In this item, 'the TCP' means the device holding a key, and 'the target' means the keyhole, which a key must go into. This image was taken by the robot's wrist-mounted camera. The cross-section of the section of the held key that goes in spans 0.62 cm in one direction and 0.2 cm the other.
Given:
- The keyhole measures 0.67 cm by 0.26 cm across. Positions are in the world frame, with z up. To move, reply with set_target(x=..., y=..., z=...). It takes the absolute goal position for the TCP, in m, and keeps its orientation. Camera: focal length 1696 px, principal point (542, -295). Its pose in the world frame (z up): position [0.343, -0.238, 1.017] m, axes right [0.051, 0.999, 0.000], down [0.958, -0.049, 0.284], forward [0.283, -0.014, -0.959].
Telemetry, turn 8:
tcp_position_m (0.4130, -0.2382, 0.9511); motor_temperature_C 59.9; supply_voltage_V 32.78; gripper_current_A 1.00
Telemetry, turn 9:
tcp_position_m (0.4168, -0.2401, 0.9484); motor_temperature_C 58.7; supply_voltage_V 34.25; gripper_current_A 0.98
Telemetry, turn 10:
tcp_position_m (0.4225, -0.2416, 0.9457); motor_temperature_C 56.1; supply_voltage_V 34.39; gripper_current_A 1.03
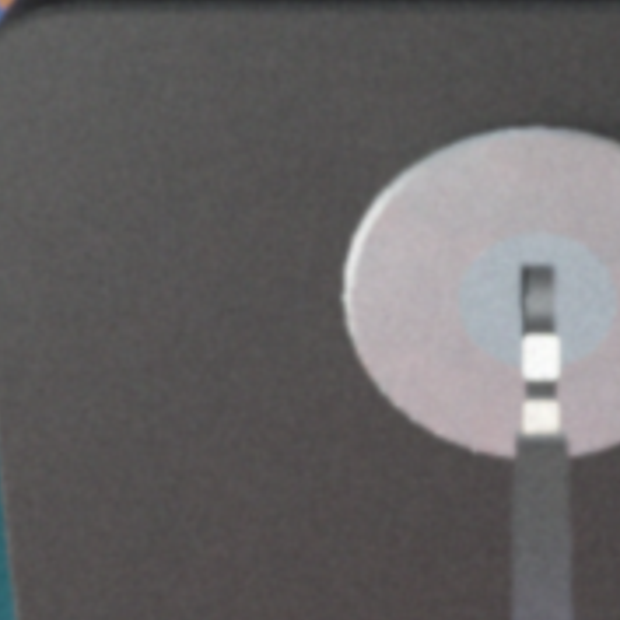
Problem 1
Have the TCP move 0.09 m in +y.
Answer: set_target(x=0.4225, y=-0.1516, z=0.9457)
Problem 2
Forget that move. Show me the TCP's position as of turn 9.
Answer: (0.4168, -0.2401, 0.9484)
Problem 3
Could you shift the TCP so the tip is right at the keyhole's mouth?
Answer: set_target(x=0.4304, y=-0.2422, z=0.9377)
